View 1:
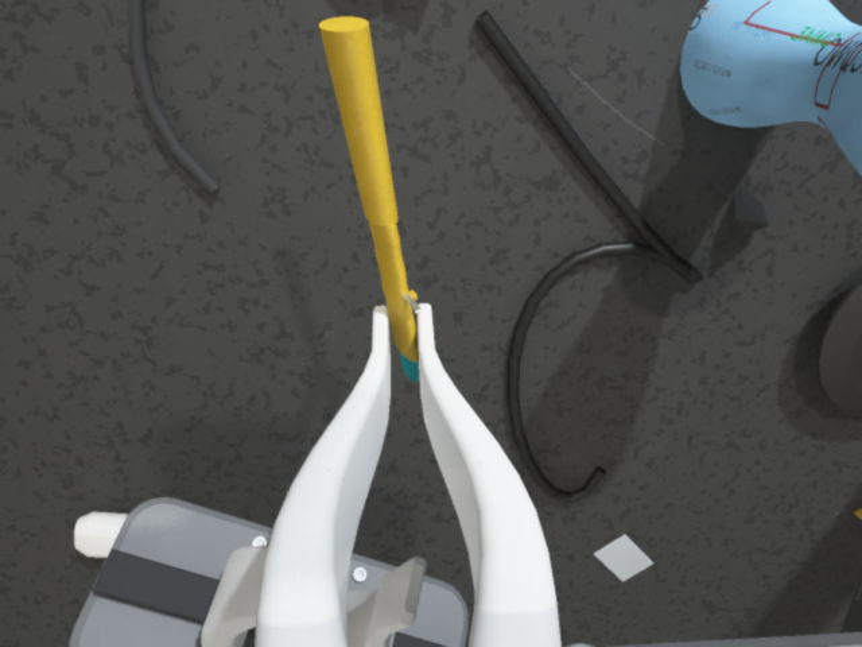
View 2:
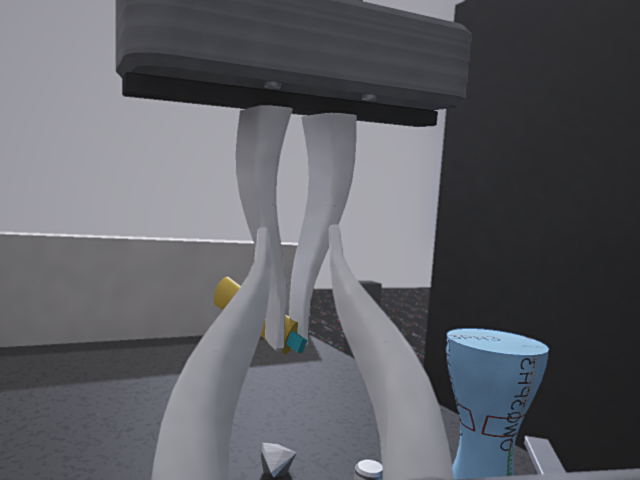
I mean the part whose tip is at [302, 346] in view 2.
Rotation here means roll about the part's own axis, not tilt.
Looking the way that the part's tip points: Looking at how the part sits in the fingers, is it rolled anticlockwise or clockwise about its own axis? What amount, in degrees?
Anticlockwise, 22°
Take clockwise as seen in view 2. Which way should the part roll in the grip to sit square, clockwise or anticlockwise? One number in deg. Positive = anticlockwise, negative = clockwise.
22
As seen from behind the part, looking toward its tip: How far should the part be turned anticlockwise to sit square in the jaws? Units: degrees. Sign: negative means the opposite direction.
-22
